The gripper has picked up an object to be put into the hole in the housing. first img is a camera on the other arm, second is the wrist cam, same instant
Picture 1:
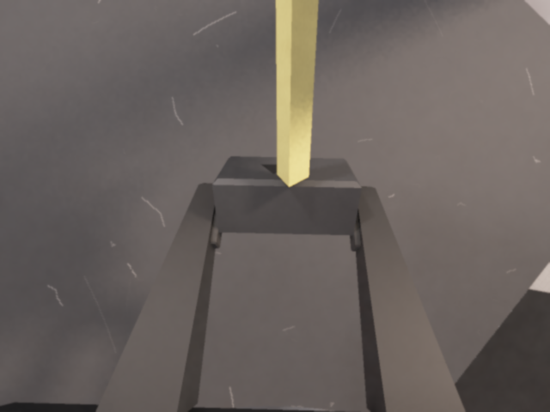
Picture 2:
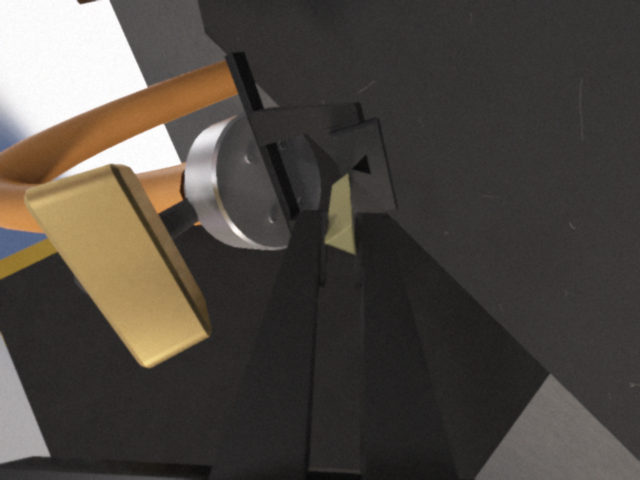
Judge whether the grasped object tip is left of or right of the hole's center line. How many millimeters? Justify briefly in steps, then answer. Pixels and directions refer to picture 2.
Tip at [343, 183], hole at [362, 166]
Gap along the axis ≈ 0.2 mm
Pushed straight in, it lands at [343, 183]
Its miss has a component of 18.8 px left
Scale that way ≈ 2.44 px/mm
Offset = 18.8 / 2.44 = 7.7 mm
Answer: left, 7.7 mm

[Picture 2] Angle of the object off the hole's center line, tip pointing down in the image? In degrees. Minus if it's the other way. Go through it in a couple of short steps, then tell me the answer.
Tip at [343, 183]
50 mm back along its center line: [344, 225]
If it were straight, that would be at [344, 227]
The difference has a component of 1.7 px up in the image
At about 3.48 px/mm, that's 1.7 / 3.48 = 0.5 mm
Its tail end leans asin(0.5 / 50) = 1° that way, so its tip points down in the image
Answer: 1

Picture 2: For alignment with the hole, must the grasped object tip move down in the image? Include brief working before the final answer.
Tip at [343, 183], hole at [362, 166]
Gap along the axis ≈ 0.2 mm
Pushed straight in, it lands at [343, 183]
Its miss has a component of 17.6 px down in the image
Scale that way ≈ 2.44 px/mm
Offset = 17.6 / 2.44 = 7.2 mm
Answer: no

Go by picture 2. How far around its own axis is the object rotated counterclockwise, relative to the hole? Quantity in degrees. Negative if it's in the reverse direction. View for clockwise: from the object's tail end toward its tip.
-8
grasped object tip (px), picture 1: [291, 180]
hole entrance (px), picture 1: [274, 167]
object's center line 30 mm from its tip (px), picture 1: [294, 40]
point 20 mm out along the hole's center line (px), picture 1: [274, 90]
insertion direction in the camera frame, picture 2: [0.03, -0.42, 0.91]
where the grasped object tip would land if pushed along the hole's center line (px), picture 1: [291, 181]
